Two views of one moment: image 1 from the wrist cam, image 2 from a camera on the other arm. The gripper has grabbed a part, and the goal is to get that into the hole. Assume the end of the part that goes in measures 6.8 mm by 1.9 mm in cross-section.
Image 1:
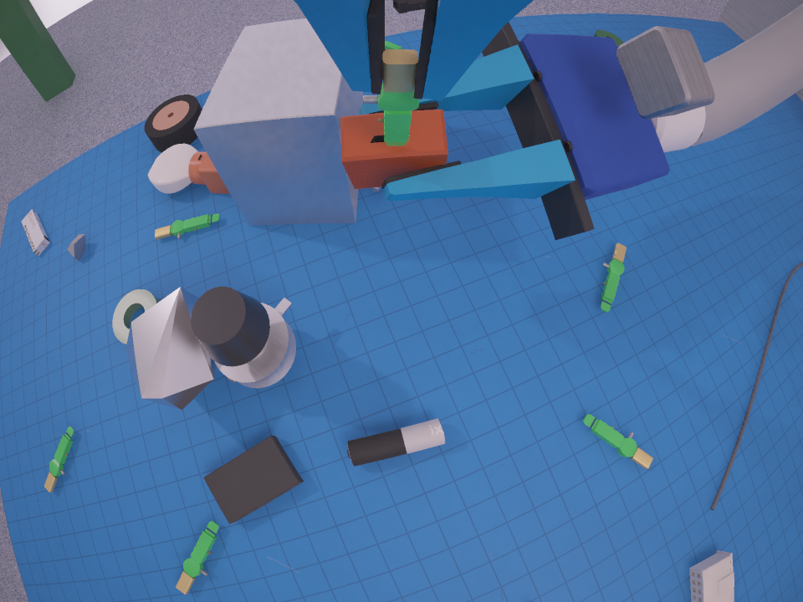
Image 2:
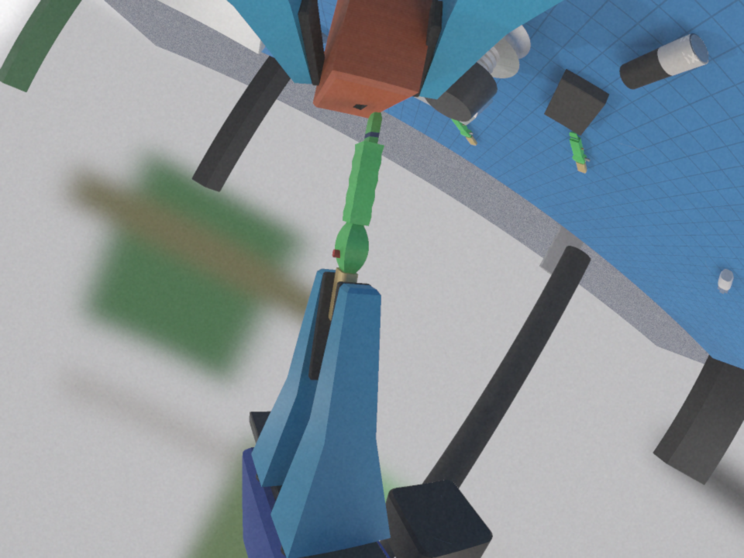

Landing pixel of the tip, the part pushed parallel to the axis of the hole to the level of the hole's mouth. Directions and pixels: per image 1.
[396, 146]
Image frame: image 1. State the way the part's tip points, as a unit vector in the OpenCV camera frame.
[-0.03, 0.01, 1.00]
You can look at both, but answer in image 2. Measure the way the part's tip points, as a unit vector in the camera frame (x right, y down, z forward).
[0.18, -0.97, -0.18]
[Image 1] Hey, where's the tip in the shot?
[395, 143]
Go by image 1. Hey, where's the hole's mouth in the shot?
[381, 138]
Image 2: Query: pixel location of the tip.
[375, 113]
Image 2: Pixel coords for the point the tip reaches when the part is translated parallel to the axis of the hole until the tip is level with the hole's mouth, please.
[376, 106]
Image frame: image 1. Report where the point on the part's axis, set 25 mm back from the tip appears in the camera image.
[397, 111]
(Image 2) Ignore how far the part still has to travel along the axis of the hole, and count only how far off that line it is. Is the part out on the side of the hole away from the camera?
No
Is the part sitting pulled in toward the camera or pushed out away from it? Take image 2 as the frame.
Pulled in toward the camera, 4.2 mm.
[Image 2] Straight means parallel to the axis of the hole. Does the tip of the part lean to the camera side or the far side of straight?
It leans to the far side, by 3°.
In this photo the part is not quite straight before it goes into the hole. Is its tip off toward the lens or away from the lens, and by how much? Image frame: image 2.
Away from the lens, 3°
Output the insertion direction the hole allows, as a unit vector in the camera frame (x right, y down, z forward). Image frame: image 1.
[0.02, 0.01, 1.00]
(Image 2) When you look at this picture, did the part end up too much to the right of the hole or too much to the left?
right
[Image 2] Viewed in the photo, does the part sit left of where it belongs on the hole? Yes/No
No
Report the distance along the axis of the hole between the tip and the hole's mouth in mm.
1.9 mm
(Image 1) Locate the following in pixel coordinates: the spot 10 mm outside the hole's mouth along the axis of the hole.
[379, 127]
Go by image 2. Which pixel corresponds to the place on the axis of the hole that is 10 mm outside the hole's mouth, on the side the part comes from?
[351, 143]
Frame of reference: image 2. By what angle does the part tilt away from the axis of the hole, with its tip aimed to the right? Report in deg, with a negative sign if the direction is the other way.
-1
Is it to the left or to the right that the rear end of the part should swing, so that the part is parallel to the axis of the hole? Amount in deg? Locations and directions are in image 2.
left, 1°
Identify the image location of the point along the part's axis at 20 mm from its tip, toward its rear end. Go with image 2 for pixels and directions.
[360, 191]
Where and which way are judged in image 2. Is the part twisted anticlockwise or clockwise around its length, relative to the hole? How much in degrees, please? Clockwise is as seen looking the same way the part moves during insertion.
clockwise, 3°
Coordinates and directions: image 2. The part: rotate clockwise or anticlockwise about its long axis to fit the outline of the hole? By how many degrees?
anticlockwise, 3°
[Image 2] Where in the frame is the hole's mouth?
[359, 106]
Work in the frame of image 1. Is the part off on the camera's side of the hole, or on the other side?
the camera's side
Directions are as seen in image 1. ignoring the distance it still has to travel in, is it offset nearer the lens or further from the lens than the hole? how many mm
nearer the lens, 3.6 mm
